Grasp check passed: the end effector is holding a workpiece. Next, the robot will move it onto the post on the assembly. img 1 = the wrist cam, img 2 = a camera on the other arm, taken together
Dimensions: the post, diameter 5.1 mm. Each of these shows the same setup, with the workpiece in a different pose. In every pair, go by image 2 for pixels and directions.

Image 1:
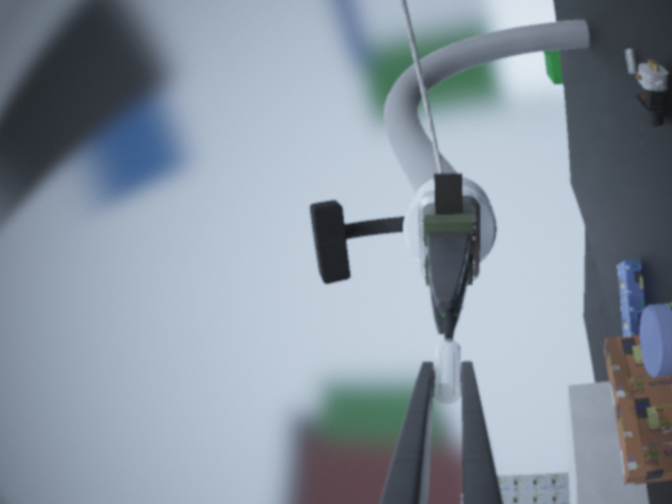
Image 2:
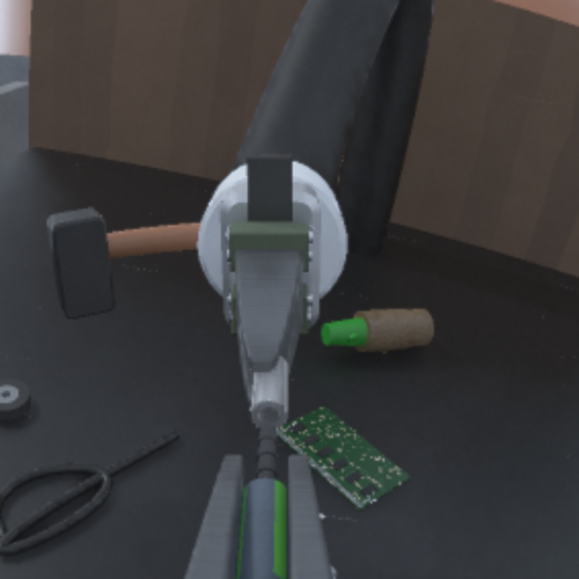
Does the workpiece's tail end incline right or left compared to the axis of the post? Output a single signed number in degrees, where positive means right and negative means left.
0
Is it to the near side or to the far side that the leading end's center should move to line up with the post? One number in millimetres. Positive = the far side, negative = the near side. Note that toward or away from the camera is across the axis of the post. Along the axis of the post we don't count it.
0.0
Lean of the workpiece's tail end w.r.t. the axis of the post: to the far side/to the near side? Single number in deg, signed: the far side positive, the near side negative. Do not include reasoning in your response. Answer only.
0

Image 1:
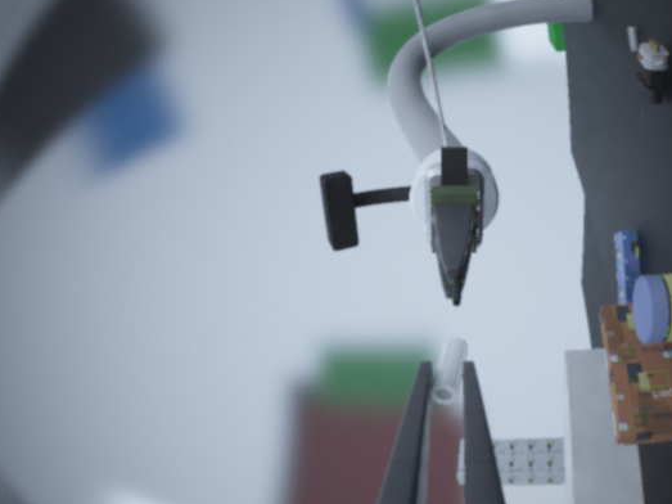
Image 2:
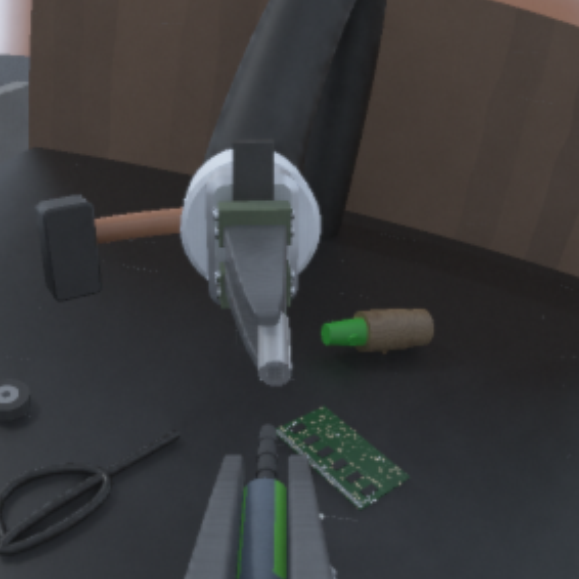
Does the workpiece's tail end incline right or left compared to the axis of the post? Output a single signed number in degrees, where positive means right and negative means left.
-2
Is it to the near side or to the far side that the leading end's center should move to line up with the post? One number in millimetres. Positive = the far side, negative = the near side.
+0.1
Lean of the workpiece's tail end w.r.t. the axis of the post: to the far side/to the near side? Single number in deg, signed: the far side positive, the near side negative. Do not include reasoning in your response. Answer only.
-9

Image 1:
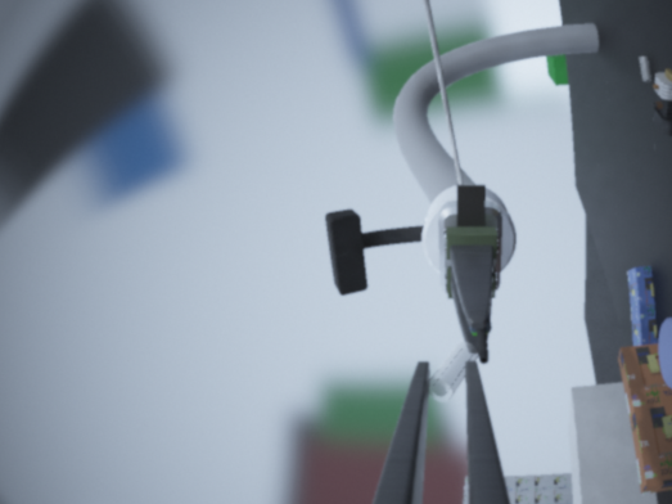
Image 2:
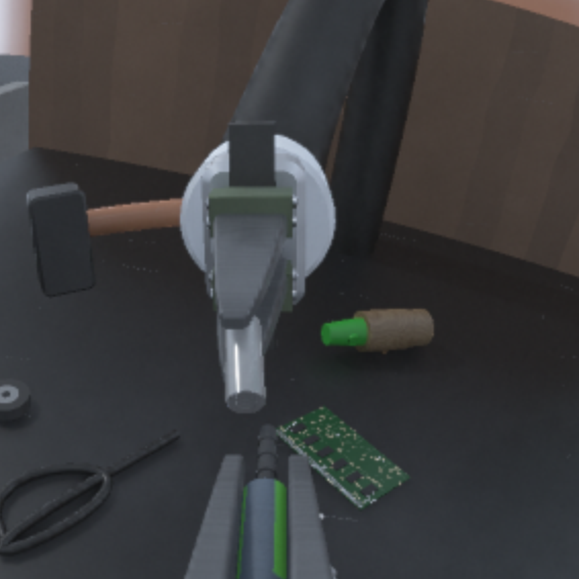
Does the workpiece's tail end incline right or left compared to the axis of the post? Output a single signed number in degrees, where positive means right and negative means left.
-6
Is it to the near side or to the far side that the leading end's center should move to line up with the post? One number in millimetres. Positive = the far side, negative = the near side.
+6.8
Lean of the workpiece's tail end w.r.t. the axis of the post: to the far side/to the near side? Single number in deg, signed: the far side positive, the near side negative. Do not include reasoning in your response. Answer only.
-21

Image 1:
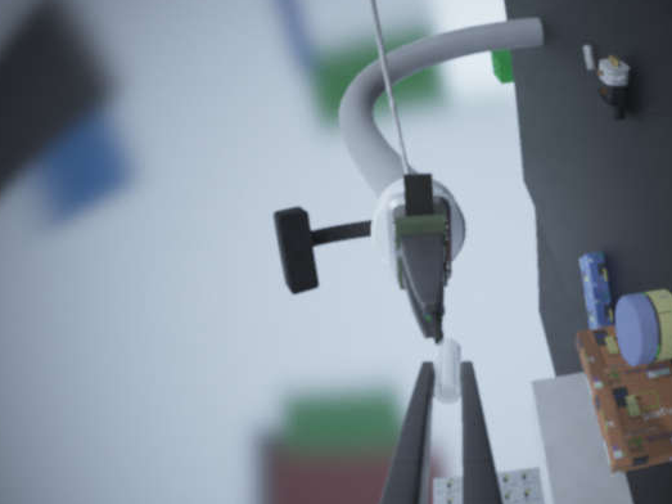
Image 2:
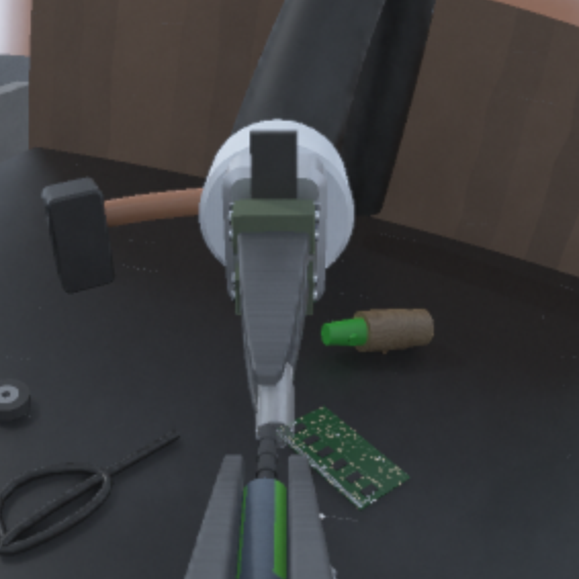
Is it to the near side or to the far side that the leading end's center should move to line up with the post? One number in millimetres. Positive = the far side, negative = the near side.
-3.3
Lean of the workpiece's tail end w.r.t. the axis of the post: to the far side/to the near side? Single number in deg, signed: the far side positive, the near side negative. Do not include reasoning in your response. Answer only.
-8

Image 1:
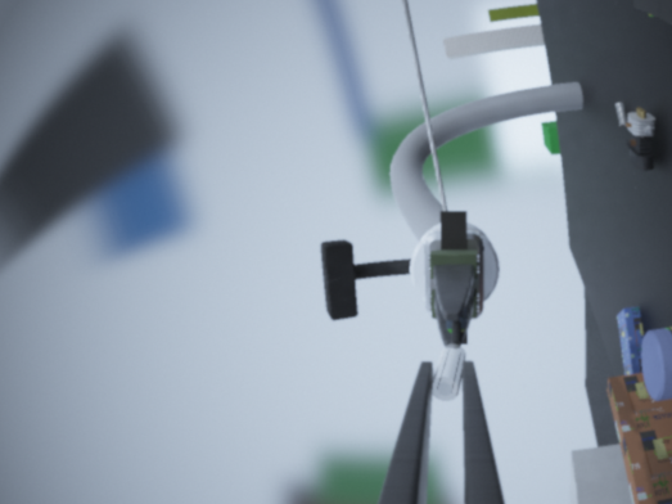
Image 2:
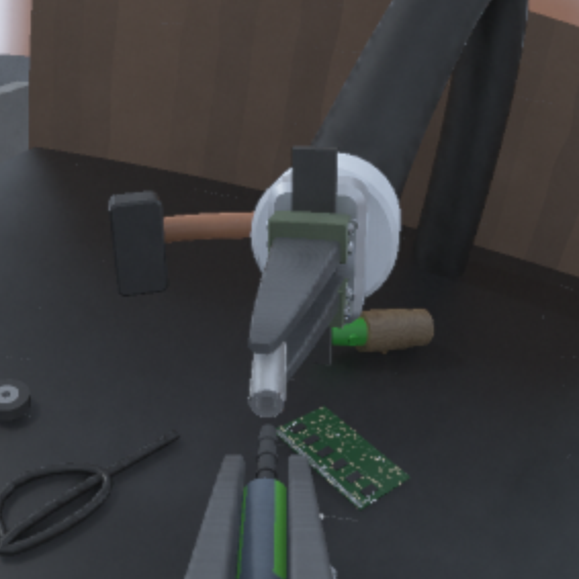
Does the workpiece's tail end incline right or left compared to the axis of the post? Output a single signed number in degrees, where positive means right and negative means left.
+1
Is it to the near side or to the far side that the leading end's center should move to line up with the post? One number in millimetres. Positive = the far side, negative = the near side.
+0.9
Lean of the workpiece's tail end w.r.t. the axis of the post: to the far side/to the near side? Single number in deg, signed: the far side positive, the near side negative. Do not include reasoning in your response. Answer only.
-6

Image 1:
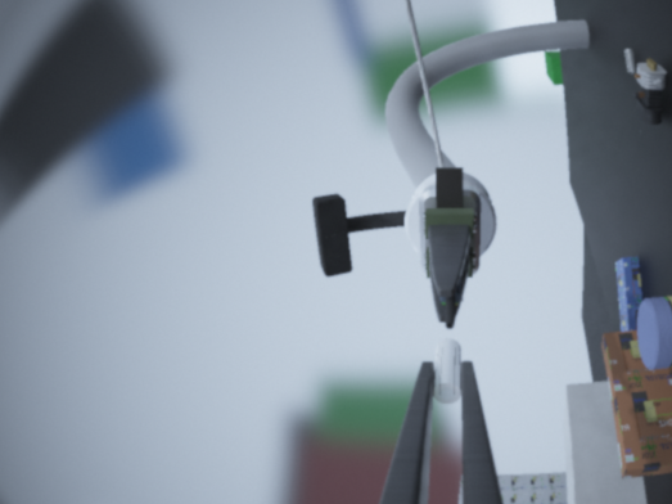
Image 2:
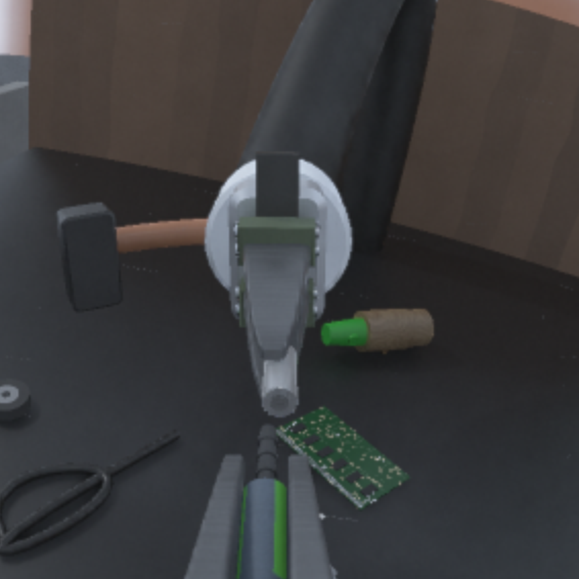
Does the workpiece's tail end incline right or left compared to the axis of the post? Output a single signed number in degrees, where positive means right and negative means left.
0
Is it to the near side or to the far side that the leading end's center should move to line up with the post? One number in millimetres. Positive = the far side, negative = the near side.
+0.3
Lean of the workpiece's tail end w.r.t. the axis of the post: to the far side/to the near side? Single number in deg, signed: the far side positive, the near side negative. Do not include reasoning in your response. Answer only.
0
